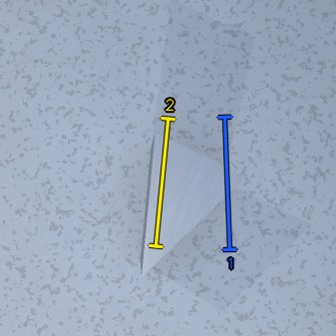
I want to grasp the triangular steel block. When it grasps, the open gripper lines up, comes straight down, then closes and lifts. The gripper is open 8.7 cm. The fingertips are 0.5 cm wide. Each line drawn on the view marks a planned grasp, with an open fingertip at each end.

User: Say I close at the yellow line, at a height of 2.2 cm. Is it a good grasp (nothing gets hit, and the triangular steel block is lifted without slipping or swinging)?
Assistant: No.
